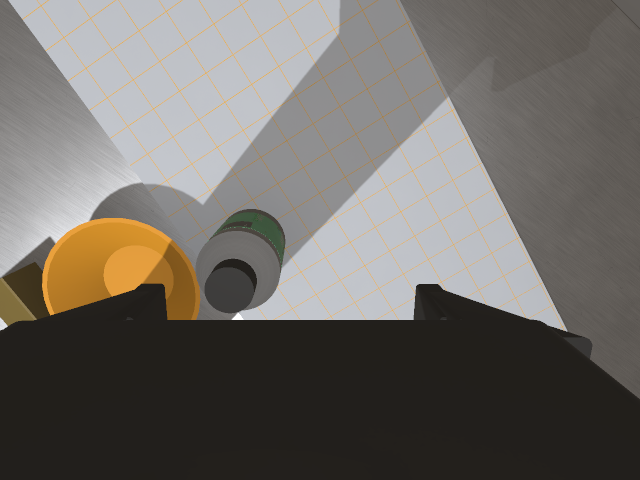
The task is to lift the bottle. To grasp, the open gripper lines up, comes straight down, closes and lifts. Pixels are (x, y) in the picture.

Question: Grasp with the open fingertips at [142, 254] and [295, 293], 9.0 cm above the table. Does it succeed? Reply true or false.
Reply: true
